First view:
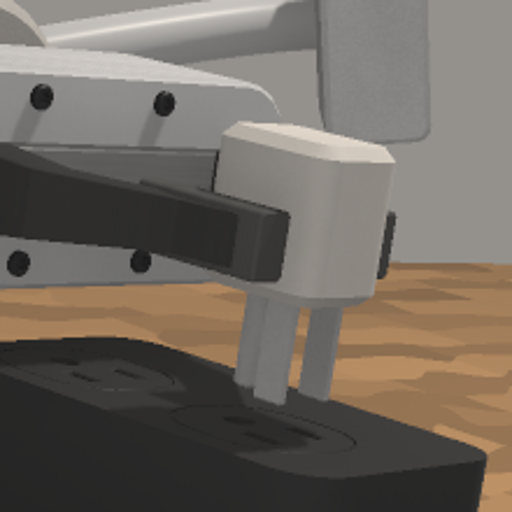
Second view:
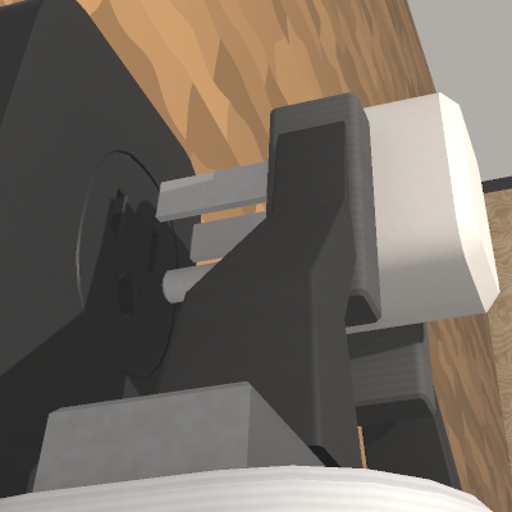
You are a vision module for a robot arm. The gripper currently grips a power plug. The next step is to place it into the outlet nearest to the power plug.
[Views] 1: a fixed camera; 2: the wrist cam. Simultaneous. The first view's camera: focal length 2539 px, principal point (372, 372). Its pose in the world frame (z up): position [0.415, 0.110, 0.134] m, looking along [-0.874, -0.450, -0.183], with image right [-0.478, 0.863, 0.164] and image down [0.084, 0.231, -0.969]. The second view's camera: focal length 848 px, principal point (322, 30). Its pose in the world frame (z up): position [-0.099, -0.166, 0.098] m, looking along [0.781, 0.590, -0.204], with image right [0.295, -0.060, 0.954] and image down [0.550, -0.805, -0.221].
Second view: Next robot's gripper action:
It's lined up and straight, so guide it straight in.
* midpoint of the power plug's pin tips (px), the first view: (269, 392)
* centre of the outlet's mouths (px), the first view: (263, 428)
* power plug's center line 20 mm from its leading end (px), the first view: (286, 286)
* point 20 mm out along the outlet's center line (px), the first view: (280, 323)
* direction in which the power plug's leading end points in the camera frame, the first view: [-0.16, 0.97, 0.18]
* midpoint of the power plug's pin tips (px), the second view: (172, 252)
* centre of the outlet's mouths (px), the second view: (133, 260)
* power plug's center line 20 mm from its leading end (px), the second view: (294, 230)
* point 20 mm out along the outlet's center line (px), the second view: (252, 238)
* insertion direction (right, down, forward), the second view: [-0.95, 0.22, 0.20]
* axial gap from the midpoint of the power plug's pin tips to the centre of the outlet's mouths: 7 mm
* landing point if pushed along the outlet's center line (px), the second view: (132, 259)
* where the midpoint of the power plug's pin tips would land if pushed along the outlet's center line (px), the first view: (264, 428)
